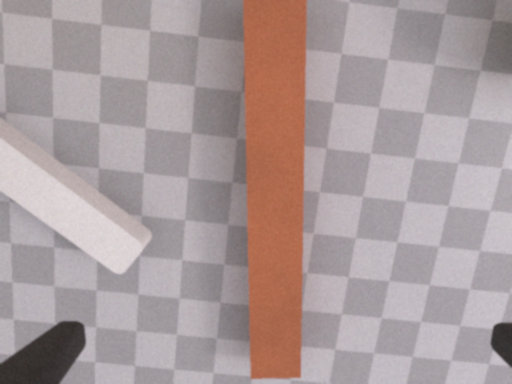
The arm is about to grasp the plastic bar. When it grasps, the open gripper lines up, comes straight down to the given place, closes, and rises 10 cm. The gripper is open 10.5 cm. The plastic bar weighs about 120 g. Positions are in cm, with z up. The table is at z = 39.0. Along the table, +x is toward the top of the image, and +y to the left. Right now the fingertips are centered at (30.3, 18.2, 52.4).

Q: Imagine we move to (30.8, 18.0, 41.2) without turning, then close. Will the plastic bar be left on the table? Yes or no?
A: Yes

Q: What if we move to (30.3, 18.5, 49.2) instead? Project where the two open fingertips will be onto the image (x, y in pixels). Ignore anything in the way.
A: (117, 279) and (426, 280)

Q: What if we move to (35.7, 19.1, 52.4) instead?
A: (19, 123) and (484, 127)

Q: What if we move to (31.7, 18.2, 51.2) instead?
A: (98, 265) and (473, 267)

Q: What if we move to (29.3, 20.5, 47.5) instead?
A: (84, 283) and (353, 284)

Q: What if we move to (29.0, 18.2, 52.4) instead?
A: (90, 380) and (484, 380)

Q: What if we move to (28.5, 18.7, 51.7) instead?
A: (85, 377) and (451, 378)
